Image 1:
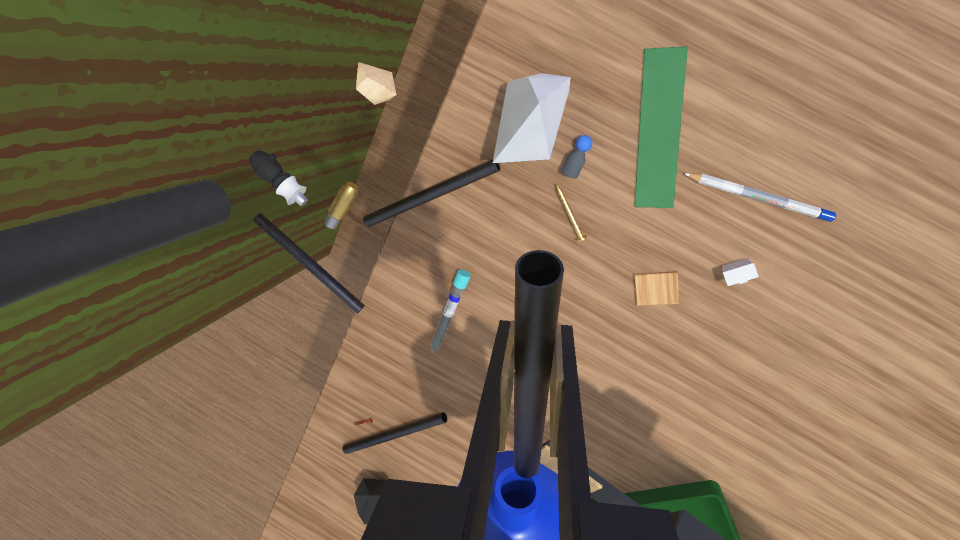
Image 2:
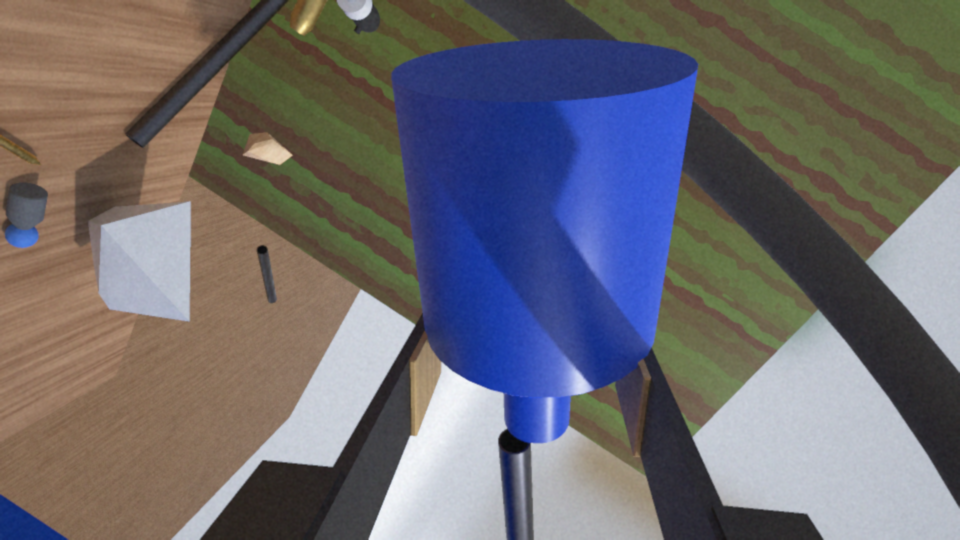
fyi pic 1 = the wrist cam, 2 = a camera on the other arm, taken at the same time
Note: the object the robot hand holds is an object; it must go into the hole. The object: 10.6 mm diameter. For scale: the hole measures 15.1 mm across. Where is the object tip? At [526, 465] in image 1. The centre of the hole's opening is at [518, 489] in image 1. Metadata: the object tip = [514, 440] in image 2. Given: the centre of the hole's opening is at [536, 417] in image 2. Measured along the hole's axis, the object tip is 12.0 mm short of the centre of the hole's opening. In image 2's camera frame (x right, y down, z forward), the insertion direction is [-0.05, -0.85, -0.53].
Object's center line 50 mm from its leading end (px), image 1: [529, 416]
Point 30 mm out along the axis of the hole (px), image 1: [522, 466]
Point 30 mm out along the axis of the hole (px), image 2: [535, 480]
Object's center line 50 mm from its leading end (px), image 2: [519, 526]
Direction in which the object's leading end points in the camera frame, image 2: [-0.07, -0.82, -0.56]
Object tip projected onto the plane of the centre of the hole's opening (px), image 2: [513, 414]
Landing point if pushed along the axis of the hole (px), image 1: [524, 474]

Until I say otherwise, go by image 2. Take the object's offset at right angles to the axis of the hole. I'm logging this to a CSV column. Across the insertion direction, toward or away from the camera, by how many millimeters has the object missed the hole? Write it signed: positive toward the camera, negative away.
-1

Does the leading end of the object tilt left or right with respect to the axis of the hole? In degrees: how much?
Left, 1.3°

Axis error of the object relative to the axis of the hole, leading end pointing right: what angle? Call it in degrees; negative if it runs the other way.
-1.3

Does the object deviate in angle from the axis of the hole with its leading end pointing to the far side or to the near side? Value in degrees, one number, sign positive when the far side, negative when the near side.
-2.5

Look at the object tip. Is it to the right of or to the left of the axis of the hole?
Left

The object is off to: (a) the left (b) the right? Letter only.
a
